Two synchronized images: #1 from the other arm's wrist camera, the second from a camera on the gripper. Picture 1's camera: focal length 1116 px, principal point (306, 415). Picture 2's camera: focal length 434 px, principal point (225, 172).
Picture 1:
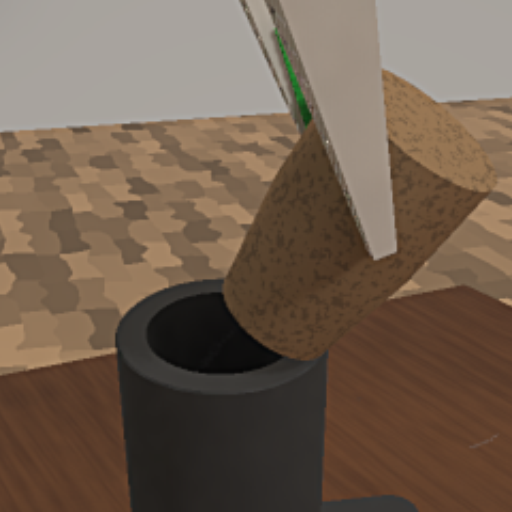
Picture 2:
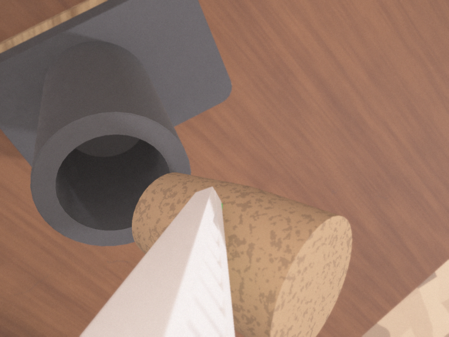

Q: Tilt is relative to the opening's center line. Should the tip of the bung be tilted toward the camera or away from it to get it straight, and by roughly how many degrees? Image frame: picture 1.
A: Toward the camera, 4°
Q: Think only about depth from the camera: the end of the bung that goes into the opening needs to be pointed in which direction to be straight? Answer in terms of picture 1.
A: Toward the camera
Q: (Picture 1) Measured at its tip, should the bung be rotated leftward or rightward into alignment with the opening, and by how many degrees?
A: Rightward, 32°
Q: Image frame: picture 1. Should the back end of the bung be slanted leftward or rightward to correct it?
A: It should be slanted leftward.
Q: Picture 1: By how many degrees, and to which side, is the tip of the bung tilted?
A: 32° to the left
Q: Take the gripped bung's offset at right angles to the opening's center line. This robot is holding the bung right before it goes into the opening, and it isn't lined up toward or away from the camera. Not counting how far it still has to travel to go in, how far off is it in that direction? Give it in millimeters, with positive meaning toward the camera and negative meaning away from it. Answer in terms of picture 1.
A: +8.4 mm
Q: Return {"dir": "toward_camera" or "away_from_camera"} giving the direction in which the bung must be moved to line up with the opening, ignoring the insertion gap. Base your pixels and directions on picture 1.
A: {"dir": "away_from_camera"}
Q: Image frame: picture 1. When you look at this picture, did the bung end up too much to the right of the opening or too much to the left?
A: right
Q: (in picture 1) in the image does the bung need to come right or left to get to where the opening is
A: left
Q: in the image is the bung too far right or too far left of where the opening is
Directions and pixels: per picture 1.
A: too far right
